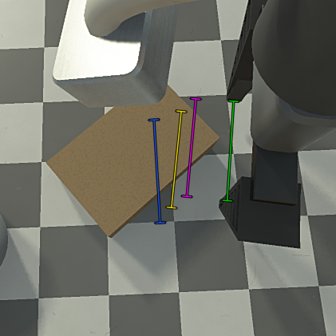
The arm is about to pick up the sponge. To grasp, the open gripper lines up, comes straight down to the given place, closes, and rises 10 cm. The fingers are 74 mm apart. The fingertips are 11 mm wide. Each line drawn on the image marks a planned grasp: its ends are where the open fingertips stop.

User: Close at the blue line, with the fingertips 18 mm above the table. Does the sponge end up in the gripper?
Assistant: No.
